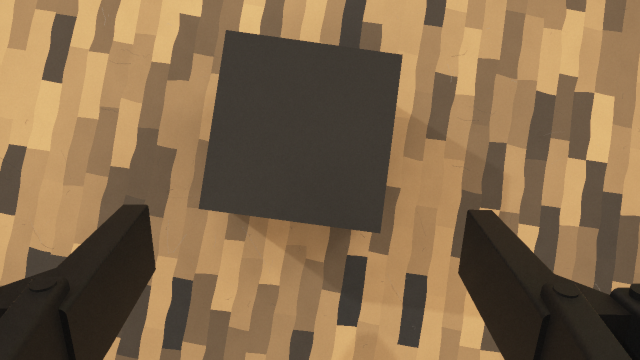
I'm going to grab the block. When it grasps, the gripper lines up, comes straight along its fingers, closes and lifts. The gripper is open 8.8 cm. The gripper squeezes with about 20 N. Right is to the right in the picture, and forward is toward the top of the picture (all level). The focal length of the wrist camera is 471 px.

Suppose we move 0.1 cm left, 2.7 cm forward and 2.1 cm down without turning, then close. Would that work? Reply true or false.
true

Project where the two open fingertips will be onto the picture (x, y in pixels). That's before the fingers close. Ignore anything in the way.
[172, 153] and [438, 158]

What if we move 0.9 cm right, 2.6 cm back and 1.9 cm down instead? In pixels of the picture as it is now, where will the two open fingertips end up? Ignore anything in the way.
[199, 316] and [473, 318]
